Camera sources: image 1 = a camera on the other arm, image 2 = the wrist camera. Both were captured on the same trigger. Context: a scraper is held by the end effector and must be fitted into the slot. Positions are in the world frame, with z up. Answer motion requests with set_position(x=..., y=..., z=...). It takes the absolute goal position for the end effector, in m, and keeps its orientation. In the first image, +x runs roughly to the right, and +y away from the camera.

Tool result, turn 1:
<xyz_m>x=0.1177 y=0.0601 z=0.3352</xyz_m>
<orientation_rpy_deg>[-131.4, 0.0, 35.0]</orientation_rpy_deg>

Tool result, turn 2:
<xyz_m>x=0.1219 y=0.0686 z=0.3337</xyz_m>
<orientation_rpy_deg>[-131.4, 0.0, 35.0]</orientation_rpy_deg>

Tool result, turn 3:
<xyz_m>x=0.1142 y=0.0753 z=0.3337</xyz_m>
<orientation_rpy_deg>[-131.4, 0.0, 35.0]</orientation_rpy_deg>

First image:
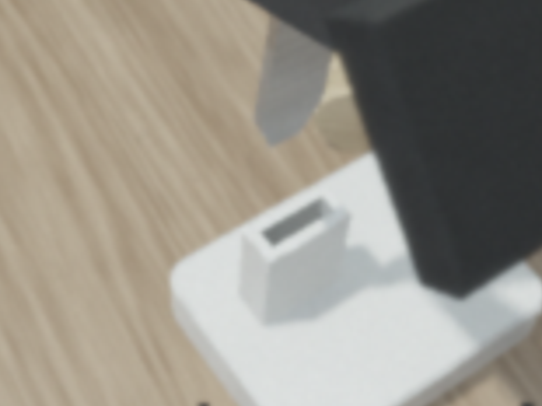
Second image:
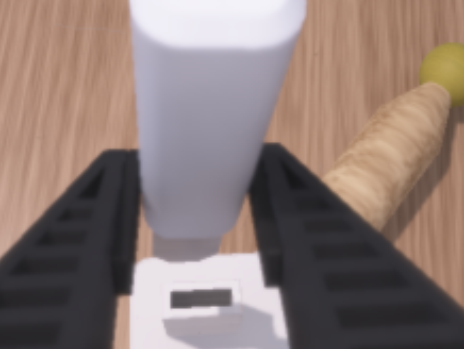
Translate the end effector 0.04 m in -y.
set_position(x=0.1142, y=0.0353, z=0.3337)

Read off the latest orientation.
[-131.4, 0.0, 35.0]

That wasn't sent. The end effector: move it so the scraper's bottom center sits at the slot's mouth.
set_position(x=0.1187, y=0.0750, z=0.3069)
